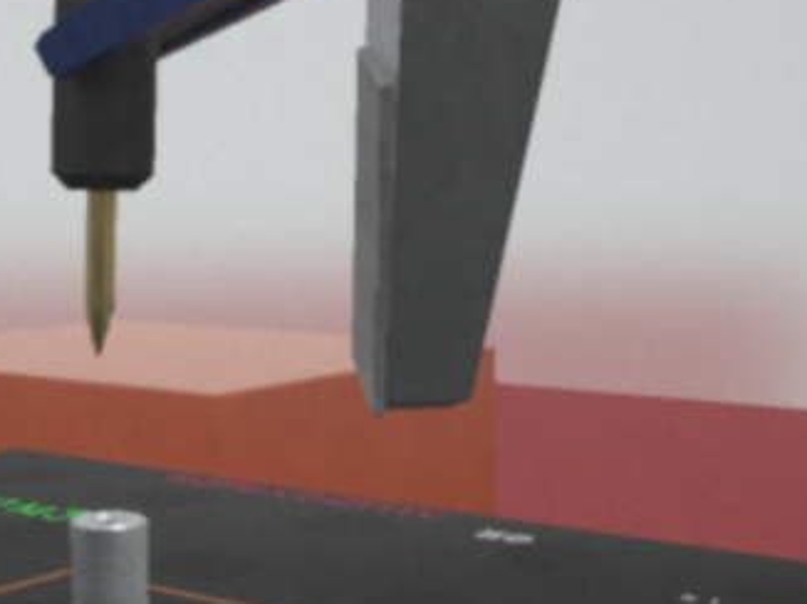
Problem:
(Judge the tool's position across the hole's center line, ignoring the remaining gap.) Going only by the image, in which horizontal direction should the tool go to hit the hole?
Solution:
Rightward
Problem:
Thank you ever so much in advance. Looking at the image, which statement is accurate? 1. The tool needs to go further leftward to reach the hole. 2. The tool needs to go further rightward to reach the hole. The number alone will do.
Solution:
2
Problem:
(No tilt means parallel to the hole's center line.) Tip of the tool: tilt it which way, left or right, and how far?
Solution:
2° to the right
